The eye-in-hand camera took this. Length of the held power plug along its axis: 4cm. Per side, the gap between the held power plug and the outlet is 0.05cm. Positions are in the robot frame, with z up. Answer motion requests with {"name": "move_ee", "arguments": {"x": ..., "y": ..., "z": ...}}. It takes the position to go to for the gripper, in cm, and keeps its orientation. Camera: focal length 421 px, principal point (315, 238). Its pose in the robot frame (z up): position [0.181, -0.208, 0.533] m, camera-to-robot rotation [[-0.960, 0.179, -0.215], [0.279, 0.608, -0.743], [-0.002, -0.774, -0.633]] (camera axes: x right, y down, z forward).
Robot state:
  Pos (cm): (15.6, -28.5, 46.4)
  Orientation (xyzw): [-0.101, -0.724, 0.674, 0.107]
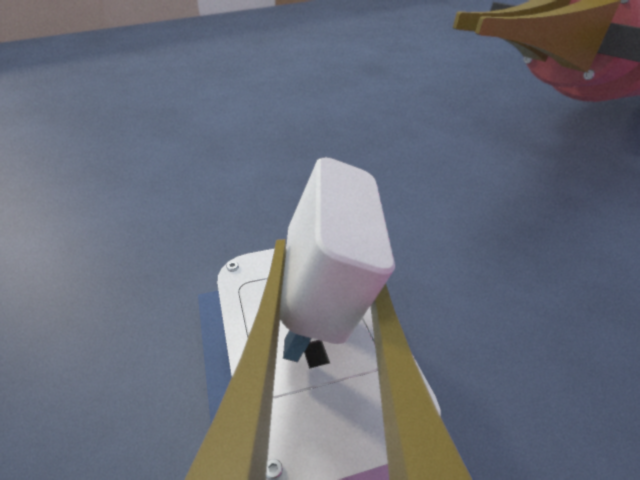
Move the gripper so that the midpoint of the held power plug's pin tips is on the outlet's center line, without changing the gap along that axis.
{"name": "move_ee", "arguments": {"x": 15.2, "y": -28.6, "z": 46.4}}
